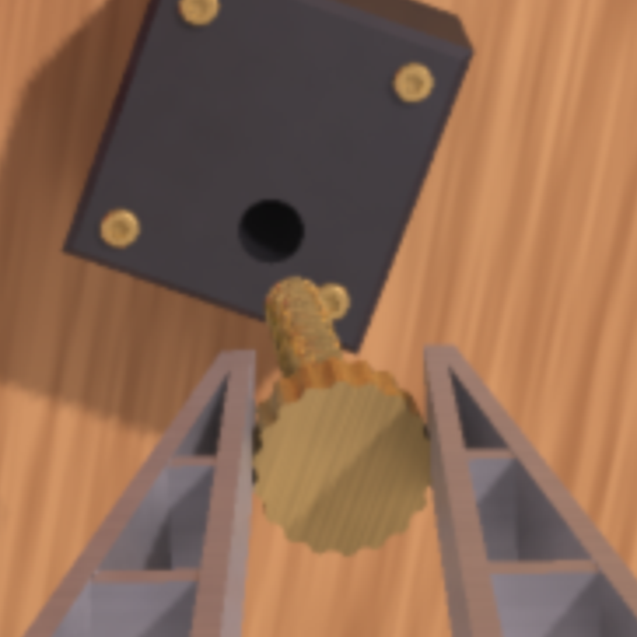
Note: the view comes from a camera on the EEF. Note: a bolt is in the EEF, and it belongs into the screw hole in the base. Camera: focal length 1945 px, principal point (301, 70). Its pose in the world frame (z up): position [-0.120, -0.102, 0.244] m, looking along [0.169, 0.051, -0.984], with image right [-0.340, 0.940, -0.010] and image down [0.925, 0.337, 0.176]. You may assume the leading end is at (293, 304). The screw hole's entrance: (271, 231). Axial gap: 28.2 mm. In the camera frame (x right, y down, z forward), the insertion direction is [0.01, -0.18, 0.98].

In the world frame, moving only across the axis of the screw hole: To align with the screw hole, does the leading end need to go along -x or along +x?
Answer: +x
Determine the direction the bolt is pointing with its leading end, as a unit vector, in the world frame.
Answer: [0.04, -0.10, -0.99]
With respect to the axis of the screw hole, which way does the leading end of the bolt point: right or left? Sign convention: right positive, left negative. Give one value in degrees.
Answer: -6.0
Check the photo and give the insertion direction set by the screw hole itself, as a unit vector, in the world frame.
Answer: [0.00, 0.00, -1.00]
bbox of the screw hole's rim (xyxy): [237, 199, 304, 263]
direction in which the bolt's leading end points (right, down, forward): [-0.09, -0.17, 0.98]
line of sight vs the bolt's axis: 17.6°
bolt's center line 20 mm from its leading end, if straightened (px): (290, 370)
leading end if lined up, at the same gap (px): (263, 303)
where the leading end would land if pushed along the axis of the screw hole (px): (297, 232)
